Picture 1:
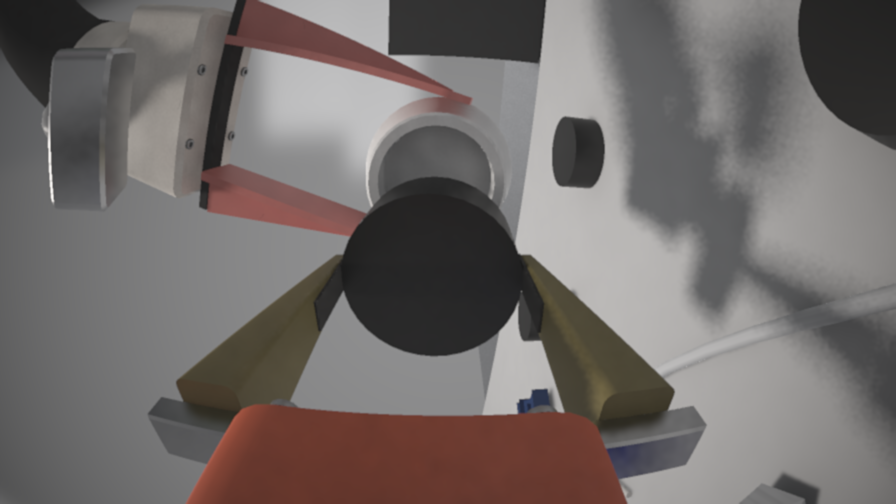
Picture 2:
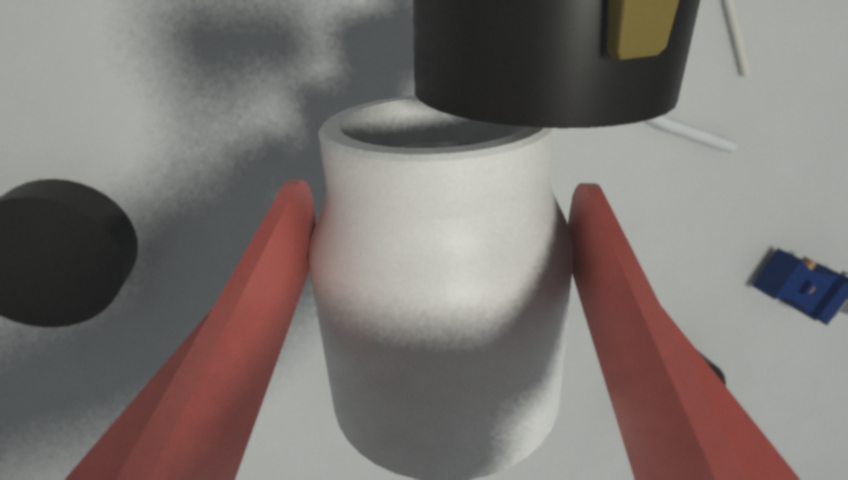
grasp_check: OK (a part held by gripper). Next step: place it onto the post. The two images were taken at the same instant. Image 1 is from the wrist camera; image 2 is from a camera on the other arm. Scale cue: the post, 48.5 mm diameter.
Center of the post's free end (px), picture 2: (434, 118)
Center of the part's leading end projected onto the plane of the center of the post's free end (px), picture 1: (435, 250)
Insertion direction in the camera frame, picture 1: [0.01, -0.36, 0.93]
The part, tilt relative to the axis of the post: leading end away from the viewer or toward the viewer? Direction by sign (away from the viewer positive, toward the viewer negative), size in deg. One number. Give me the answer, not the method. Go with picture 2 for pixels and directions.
1
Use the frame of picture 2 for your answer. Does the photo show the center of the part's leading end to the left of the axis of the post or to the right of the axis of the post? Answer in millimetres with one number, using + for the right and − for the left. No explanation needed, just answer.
22.2
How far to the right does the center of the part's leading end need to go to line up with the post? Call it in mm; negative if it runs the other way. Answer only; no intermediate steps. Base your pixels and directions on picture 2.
-22.2
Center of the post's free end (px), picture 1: (435, 184)
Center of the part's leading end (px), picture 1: (435, 253)
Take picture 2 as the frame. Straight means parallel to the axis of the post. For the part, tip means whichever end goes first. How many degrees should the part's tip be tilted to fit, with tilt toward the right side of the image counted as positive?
2°
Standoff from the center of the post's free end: 3.0 mm
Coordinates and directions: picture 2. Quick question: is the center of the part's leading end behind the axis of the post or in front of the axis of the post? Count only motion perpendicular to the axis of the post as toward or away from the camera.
Behind
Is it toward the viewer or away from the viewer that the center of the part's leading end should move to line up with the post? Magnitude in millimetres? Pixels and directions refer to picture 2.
Toward, 8.9 mm
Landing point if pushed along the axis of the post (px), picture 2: (539, 105)
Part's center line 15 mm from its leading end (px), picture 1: (432, 272)
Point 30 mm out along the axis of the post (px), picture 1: (431, 205)
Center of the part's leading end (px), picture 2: (540, 91)
